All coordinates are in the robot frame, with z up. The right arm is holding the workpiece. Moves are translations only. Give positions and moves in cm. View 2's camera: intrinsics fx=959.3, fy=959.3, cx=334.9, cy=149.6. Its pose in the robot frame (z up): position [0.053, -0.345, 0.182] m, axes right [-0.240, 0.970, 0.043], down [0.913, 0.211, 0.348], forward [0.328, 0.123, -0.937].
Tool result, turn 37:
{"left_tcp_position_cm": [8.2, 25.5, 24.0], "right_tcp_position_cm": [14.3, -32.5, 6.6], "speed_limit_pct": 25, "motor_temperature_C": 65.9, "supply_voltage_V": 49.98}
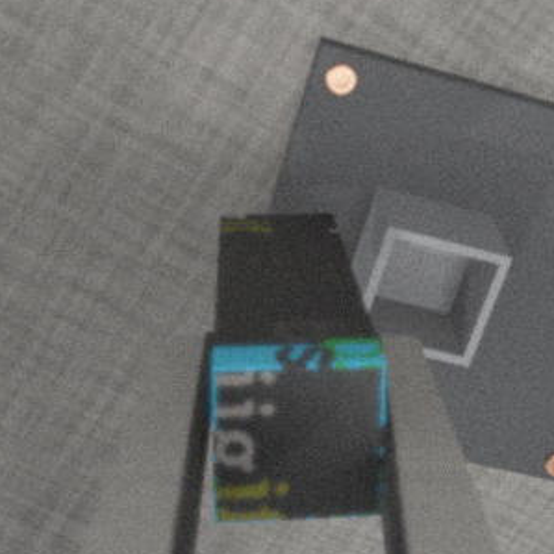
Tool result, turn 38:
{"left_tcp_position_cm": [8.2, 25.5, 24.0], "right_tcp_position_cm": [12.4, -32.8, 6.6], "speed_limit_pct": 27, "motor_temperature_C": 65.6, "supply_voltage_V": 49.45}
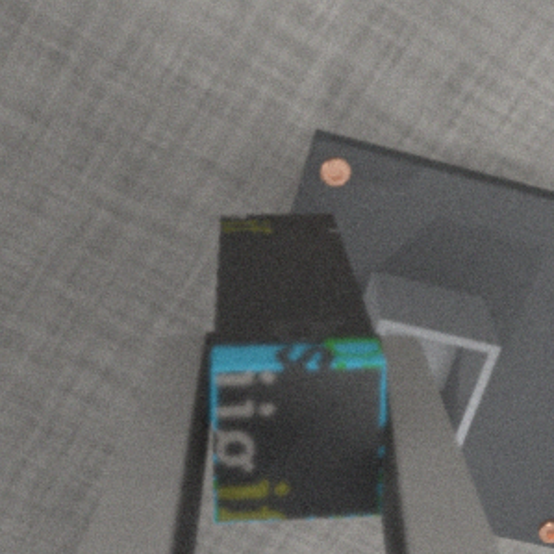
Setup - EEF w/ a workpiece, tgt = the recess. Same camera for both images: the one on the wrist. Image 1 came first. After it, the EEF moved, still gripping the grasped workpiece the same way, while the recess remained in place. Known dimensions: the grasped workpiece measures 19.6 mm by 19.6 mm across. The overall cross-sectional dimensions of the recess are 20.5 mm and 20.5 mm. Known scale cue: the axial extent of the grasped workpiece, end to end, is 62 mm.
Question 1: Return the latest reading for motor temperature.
65.6 C
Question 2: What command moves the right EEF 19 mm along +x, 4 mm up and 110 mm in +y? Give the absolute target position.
[14.3, -21.8, 7.0]
